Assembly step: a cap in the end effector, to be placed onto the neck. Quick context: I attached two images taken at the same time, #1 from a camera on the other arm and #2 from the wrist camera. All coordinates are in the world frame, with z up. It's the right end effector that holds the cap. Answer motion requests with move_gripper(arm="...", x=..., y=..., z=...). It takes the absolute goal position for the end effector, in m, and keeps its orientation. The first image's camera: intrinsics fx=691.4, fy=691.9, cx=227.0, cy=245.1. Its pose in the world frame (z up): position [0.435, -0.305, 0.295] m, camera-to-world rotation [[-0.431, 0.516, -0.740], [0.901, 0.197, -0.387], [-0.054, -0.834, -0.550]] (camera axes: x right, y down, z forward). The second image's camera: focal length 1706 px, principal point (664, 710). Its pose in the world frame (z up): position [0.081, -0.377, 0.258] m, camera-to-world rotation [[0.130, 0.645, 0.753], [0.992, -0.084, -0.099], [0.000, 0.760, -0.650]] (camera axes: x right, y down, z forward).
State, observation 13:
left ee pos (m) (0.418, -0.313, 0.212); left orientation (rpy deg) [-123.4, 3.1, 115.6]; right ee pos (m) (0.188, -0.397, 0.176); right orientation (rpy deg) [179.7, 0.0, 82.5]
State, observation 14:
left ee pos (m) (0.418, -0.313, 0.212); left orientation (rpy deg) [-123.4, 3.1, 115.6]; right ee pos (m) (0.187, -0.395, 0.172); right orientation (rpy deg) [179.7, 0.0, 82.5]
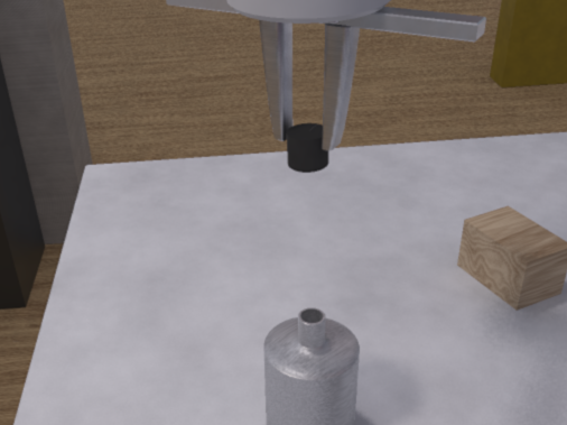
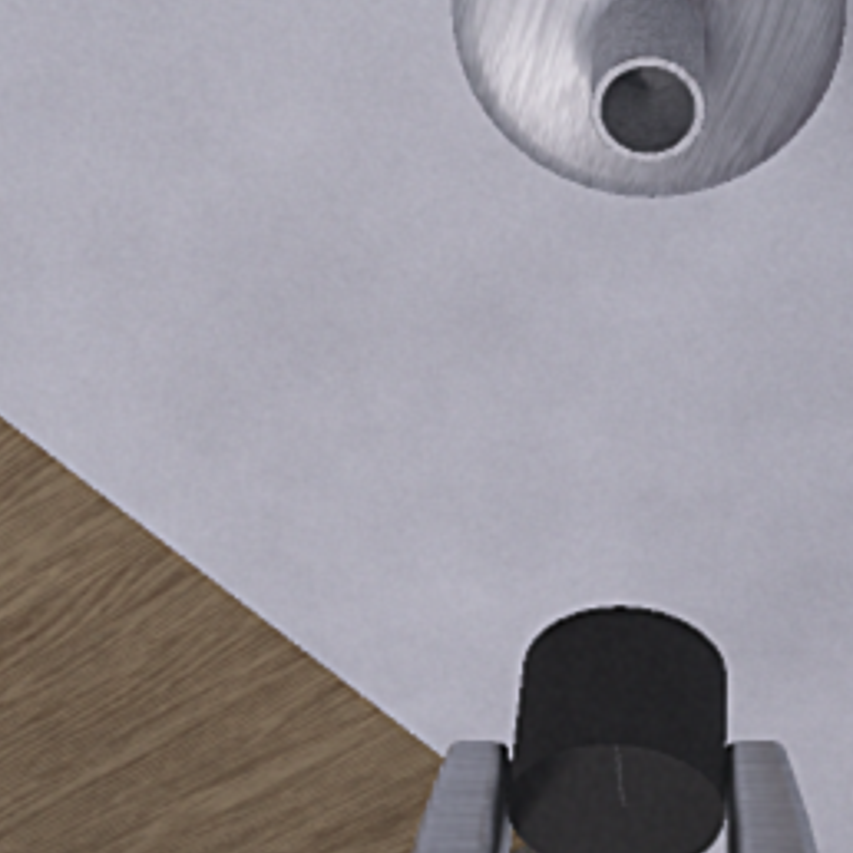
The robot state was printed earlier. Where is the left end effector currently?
(0.418, -0.313, 0.212)
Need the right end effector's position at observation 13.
(0.188, -0.397, 0.176)
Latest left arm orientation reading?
[-123.4, 3.1, 115.6]
